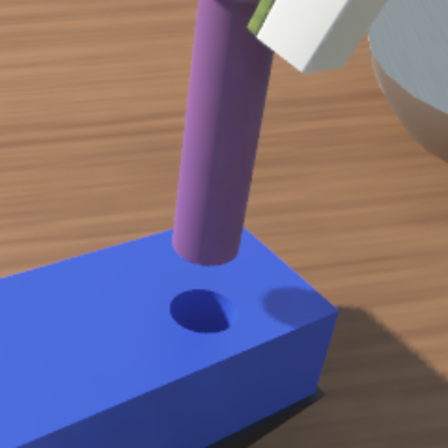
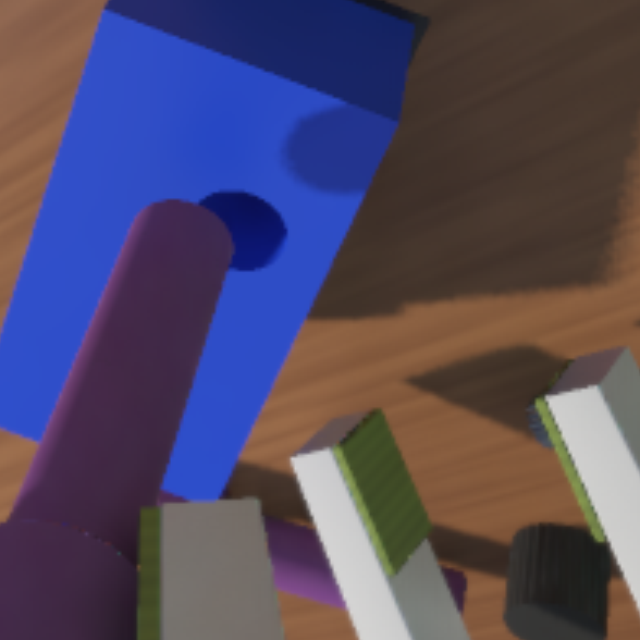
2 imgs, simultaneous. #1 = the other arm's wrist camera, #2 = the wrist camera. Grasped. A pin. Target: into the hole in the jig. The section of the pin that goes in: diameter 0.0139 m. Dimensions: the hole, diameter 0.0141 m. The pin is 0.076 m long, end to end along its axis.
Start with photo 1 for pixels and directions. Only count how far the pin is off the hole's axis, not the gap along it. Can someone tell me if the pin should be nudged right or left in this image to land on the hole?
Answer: It should be nudged right.
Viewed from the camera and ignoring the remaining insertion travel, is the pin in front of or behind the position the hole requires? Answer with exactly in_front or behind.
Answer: behind
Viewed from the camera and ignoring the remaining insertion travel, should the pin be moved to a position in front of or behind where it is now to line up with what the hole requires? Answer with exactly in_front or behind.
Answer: in_front
